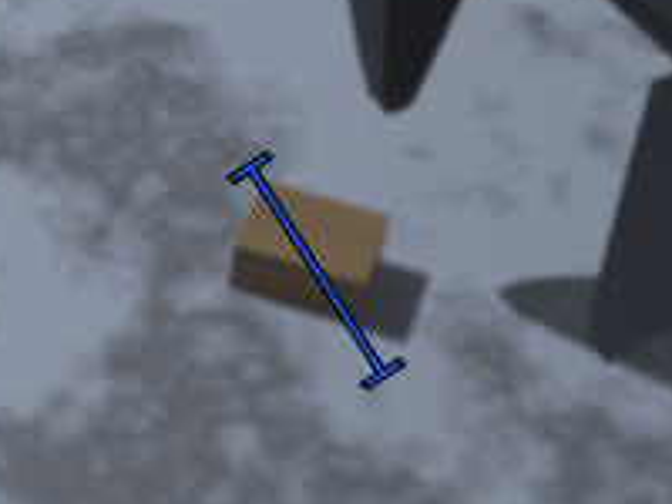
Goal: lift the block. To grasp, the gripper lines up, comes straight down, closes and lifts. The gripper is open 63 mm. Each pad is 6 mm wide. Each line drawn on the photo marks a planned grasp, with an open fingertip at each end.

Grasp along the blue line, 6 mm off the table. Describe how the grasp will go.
It's held firmly, and lifts cleanly.
